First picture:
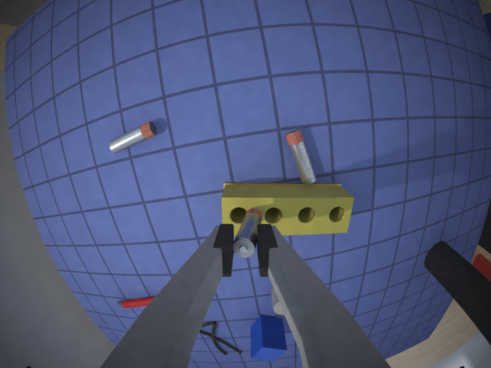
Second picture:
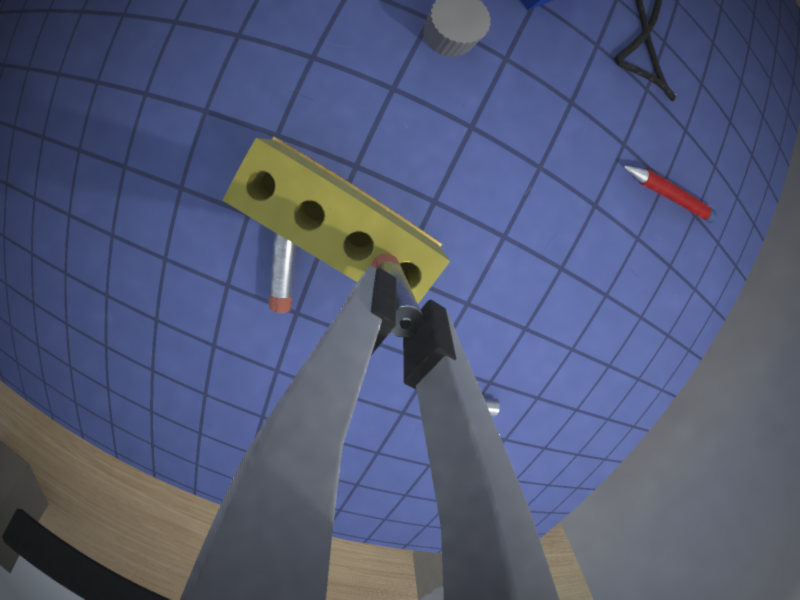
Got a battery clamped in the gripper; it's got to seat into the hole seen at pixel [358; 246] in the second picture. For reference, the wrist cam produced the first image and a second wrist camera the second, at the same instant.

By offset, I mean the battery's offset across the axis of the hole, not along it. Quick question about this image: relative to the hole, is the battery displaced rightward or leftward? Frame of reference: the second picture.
It's displaced rightward.

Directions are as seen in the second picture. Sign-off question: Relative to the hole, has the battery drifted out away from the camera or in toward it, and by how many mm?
Out away from the camera, 10 mm

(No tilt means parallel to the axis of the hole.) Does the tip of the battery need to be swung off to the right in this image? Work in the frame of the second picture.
Yes.

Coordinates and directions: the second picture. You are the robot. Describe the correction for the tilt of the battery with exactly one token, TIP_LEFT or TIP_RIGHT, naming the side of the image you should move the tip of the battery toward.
TIP_RIGHT

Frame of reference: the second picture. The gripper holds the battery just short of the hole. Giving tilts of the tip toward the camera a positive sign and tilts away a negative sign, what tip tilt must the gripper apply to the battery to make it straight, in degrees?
-7.0°

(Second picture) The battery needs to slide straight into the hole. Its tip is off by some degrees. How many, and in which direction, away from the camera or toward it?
7.0 degrees, toward the camera.
